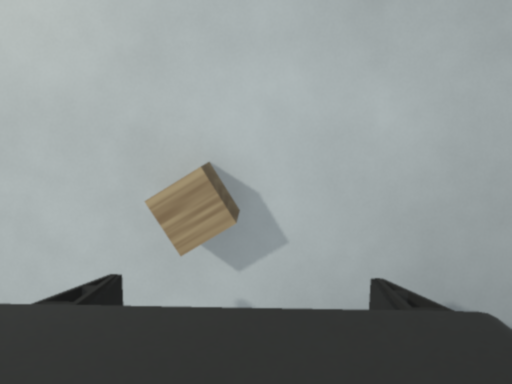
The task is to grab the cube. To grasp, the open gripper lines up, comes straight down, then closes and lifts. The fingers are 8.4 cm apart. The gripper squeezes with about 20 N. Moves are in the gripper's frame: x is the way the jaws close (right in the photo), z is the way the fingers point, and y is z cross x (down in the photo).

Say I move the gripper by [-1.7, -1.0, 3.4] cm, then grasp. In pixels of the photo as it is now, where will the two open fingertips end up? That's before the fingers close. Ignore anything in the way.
[110, 236] and [307, 239]

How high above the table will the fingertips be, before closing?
1.4 cm

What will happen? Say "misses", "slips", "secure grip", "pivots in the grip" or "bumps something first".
slips
